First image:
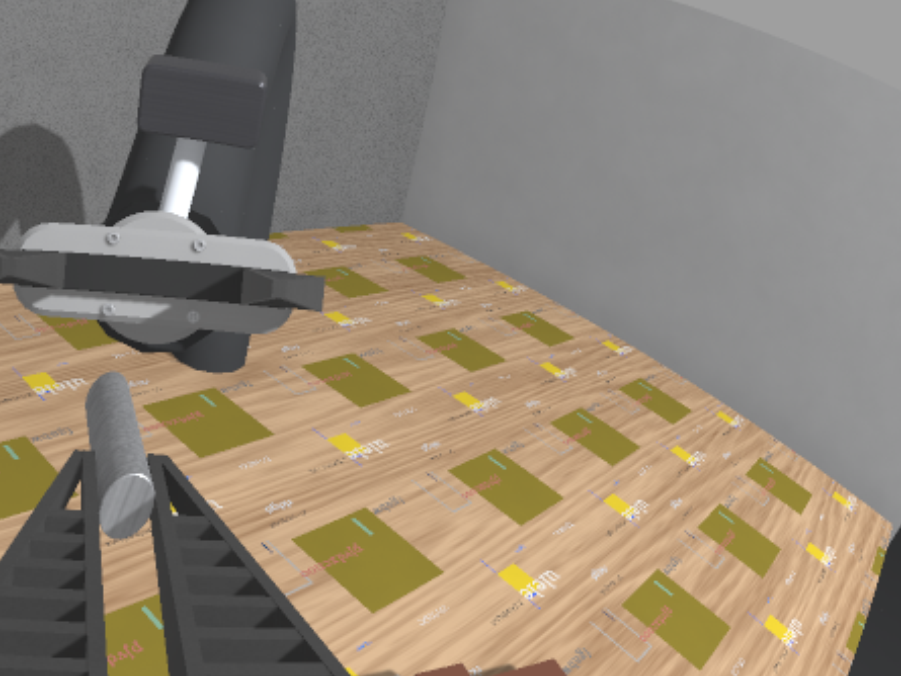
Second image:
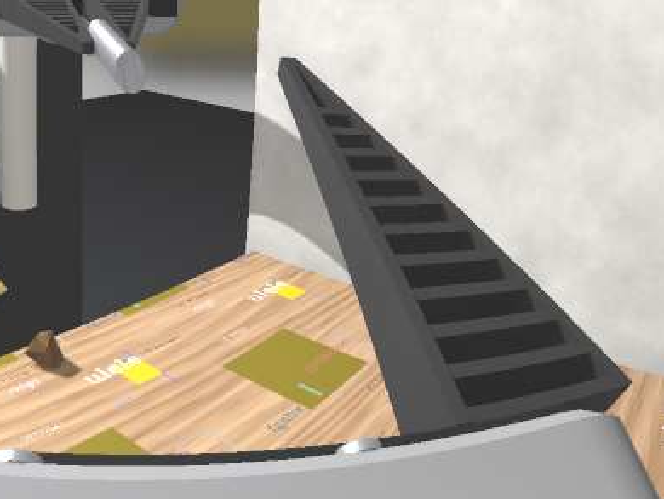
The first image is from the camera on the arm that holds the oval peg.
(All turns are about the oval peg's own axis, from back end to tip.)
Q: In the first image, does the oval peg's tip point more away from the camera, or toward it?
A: away

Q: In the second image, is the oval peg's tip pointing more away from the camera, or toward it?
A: toward

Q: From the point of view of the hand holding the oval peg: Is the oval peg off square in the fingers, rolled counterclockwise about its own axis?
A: no

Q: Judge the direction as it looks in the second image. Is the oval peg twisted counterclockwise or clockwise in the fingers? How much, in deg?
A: 14 deg counterclockwise

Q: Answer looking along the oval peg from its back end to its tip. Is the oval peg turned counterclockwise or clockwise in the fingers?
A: clockwise
